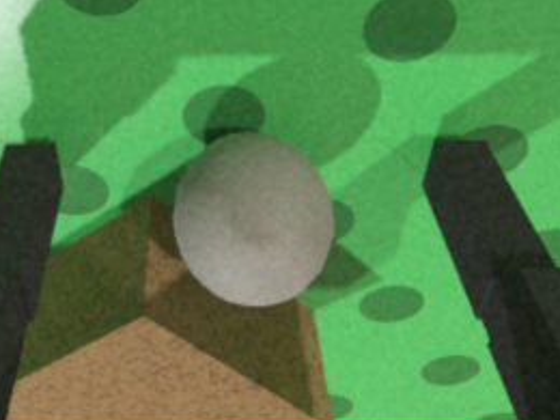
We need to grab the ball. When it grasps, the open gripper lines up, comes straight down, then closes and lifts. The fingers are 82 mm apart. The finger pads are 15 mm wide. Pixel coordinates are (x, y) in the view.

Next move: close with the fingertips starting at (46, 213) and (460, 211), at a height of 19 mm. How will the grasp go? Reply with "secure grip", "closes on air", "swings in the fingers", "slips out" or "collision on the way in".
secure grip
